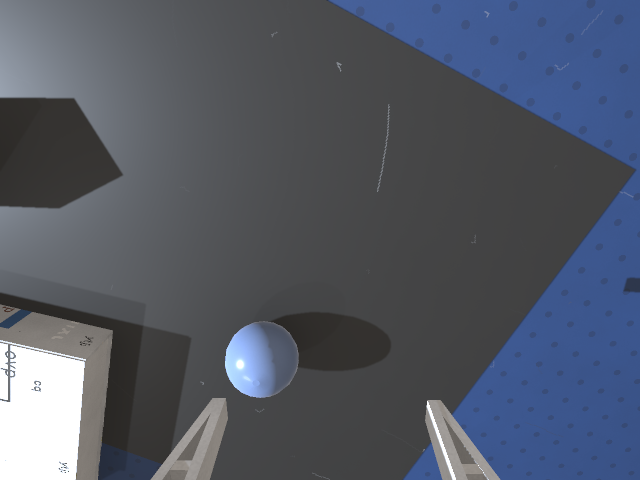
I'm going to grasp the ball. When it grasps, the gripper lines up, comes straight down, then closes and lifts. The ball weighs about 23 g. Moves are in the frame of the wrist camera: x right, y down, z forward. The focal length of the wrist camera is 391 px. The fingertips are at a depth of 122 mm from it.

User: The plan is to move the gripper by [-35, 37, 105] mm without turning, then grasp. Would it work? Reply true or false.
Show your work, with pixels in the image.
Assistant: Open fingertips: [208, 394] and [315, 395]
Their height above the table: 28 mm
Way in: clear.
The fingers overlap it by 6 mm from their tips.
They meet a corner or a slope.
That's too steep for friction to hold.
Answer: false
